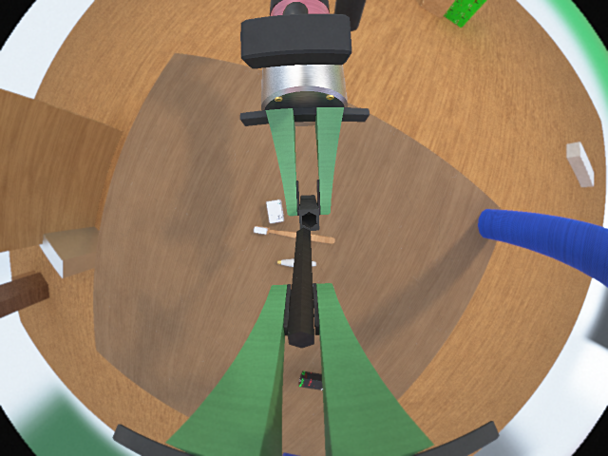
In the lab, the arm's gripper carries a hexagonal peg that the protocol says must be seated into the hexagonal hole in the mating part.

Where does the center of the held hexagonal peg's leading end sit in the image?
x=303, y=234
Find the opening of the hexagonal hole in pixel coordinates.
x=309, y=220
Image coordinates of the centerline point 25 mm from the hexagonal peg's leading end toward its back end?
x=303, y=254
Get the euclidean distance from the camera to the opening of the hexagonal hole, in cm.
14.2 cm
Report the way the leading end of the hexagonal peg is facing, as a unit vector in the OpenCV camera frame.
[0.01, -0.42, 0.91]
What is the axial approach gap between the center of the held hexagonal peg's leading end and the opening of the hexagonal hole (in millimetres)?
0.7 mm
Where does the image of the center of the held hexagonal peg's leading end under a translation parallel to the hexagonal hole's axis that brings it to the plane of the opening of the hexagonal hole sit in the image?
x=303, y=234
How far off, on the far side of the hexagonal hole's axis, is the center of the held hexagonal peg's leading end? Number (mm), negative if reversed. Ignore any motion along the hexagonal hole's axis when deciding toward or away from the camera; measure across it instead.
+9.6
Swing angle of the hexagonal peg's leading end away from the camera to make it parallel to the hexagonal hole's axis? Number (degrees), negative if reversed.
+6
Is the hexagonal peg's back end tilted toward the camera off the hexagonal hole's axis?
No
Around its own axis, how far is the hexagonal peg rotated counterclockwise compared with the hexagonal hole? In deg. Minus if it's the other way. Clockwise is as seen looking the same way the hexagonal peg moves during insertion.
0
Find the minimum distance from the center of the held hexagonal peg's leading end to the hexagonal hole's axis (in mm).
10.4 mm
